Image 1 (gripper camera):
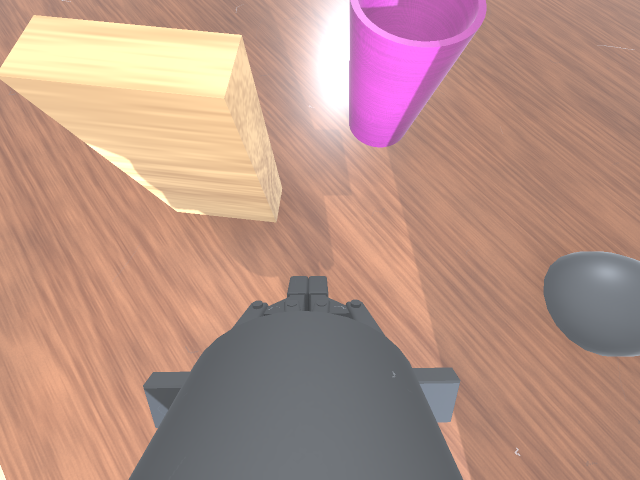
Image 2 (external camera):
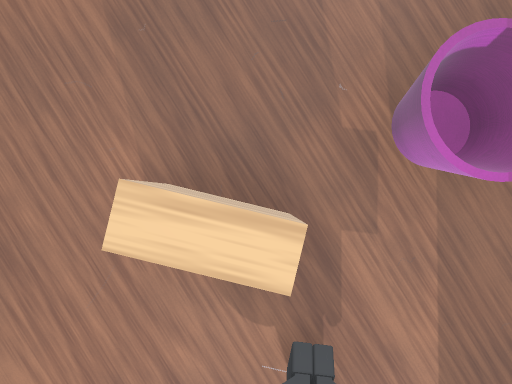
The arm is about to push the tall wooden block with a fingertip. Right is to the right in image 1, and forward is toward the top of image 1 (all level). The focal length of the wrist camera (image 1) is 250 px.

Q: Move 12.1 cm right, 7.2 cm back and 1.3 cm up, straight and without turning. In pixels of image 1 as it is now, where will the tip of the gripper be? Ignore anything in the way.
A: (579, 457)

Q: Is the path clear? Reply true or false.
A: true
